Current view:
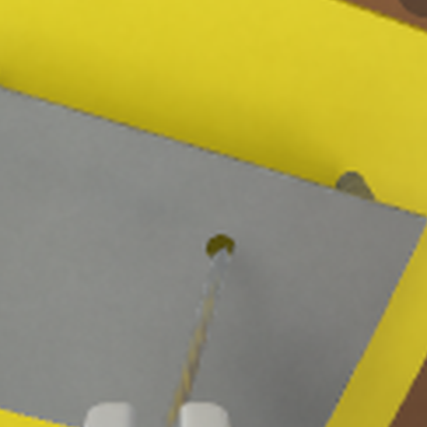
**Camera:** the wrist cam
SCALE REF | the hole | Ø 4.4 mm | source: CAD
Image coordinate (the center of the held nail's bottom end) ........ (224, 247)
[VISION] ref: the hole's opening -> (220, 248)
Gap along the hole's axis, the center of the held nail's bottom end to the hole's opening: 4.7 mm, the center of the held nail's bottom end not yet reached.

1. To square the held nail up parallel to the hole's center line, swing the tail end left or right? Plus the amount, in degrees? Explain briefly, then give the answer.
Tip at (224, 247)
30 mm back along its center line: (190, 363)
If it were straight, that would be at (255, 367)
The difference has a component of 61.8 px left
At about 8.8 px/mm, that's 61.8 / 8.8 = 7.0 mm
Its tail end leans asin(7.0 / 30) = 13° that way, so its tip points right
So: right, 13°
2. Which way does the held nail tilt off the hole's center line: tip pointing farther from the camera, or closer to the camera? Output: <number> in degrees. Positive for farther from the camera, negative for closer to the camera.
4
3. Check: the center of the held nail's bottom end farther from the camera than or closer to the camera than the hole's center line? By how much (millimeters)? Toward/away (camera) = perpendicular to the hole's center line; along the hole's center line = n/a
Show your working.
Tip at (224, 247), hole at (220, 248)
Gap along the axis ≈ 4.7 mm
Pushed straight in, it lands at (220, 233)
Its miss has a component of 14.5 px closer to the camera
Scale that way ≈ 6.13 px/mm
Offset = 14.5 / 6.13 = 2.4 mm
So: closer, 2.4 mm
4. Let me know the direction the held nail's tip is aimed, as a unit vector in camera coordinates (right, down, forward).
[0.19, -0.34, 0.92]
